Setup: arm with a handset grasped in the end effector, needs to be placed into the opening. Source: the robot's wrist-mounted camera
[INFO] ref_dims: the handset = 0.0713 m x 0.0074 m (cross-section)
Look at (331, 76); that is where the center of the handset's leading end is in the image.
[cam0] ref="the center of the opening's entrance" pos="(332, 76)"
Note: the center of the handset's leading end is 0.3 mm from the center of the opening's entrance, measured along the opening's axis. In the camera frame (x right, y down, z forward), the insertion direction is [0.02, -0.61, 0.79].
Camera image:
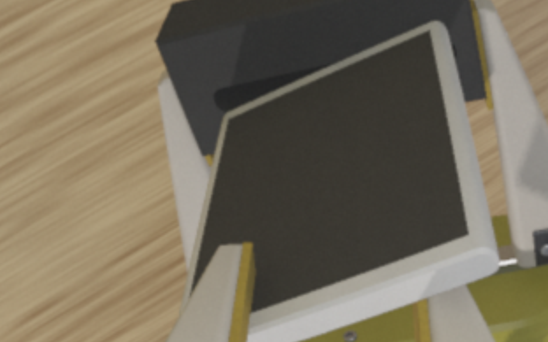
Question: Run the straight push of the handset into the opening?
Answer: Not yet. Turn the handset 13 degrees clockwise, as seen from its back end. Then slide it straight in.
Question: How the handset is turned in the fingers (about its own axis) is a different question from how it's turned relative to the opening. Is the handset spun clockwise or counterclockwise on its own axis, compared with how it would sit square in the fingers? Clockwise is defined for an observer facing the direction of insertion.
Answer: counterclockwise
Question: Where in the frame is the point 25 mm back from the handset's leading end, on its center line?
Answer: (330, 123)
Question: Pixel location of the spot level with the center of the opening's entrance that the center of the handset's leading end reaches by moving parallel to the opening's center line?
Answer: (331, 76)
